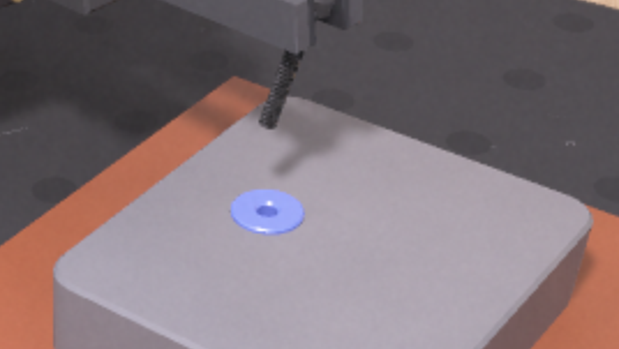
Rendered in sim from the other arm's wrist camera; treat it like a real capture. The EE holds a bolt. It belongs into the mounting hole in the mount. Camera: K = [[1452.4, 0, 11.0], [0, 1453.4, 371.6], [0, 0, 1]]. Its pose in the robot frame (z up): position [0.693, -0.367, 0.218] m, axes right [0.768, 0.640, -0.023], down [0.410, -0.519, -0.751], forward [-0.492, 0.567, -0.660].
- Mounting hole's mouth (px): (267, 209)
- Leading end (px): (266, 124)
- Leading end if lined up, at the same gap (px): (276, 130)
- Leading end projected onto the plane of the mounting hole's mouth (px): (258, 203)

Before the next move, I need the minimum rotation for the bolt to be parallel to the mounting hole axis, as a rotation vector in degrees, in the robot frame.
[10, -9, 0]

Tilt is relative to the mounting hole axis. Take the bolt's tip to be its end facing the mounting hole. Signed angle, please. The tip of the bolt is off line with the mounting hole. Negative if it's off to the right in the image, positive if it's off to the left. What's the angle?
13°

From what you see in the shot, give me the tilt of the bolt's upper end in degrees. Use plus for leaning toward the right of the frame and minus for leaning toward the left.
13°

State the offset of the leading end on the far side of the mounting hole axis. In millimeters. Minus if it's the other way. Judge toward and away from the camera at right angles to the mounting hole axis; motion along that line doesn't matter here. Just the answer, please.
1.9

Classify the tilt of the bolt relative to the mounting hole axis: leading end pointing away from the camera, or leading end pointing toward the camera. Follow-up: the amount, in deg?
Toward, 5°

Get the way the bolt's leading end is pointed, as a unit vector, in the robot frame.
[-0.16, -0.18, -0.97]
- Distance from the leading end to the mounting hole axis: 2.8 mm
